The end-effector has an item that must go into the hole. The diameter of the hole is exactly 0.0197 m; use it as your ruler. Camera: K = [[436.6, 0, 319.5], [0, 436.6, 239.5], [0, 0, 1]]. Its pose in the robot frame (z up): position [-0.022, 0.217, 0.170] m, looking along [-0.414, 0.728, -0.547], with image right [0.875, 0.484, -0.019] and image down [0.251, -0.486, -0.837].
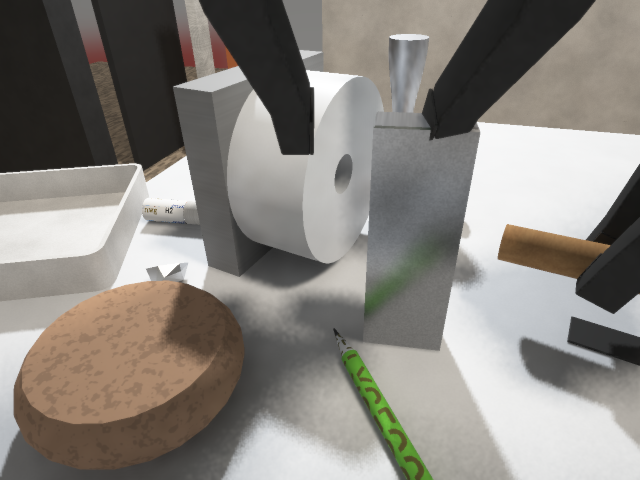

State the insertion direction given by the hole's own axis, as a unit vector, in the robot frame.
[-1.00, 0.00, 0.00]

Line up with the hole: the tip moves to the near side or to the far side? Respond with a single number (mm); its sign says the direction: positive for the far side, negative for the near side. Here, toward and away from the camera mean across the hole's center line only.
-10

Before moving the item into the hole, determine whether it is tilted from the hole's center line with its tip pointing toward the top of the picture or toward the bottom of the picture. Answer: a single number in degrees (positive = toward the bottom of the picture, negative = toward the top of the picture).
+1

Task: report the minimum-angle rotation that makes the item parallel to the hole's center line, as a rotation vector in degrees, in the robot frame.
[0, 2, 2]

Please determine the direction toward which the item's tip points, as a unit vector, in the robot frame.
[-1.00, 0.03, -0.03]

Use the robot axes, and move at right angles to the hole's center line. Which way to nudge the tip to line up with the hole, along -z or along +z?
+z

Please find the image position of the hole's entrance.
(343, 174)

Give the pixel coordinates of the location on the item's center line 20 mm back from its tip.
(552, 253)

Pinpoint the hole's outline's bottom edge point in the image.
(339, 194)

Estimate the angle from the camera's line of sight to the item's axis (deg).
85

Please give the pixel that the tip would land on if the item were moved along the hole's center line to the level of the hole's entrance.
(345, 203)
